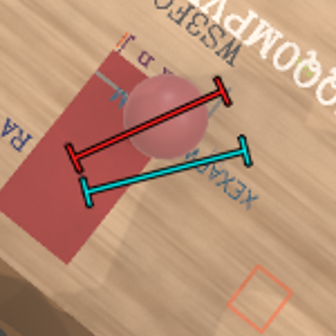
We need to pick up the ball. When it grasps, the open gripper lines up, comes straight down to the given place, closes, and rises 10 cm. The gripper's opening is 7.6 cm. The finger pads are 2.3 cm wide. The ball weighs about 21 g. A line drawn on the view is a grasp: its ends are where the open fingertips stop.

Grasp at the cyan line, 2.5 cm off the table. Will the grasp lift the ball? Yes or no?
No
